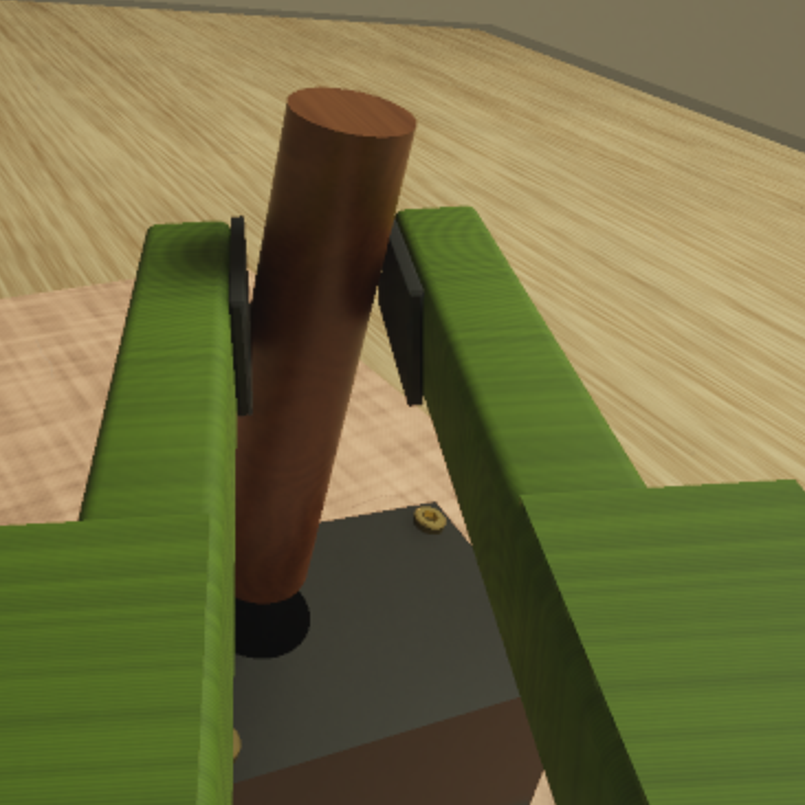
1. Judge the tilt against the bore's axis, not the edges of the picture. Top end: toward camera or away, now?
toward
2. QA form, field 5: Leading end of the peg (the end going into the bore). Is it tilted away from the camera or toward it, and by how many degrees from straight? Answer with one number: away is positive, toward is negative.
4.0°
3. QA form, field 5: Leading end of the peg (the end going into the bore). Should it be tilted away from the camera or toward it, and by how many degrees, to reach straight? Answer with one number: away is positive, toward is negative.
-4.0°
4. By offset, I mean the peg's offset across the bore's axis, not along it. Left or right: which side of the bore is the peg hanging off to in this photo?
left
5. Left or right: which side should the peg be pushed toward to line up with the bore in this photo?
right
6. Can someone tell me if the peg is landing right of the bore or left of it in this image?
It's landing left of it.
